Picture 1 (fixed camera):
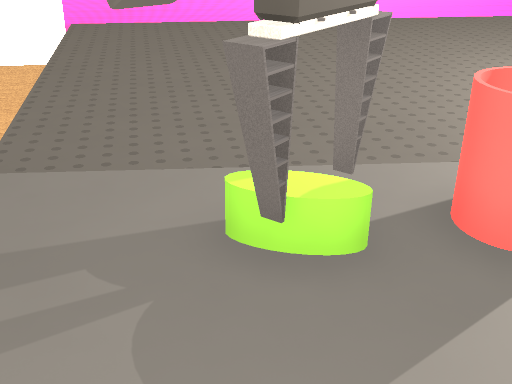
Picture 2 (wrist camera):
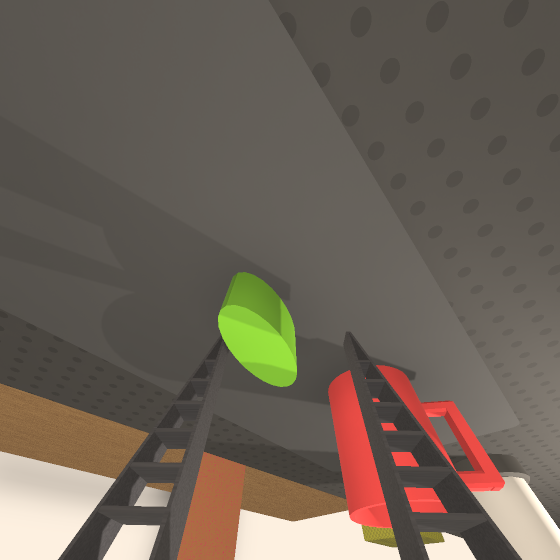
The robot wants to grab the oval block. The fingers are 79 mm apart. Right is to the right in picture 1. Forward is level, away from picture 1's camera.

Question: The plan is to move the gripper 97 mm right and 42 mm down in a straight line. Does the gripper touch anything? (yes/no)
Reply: yes
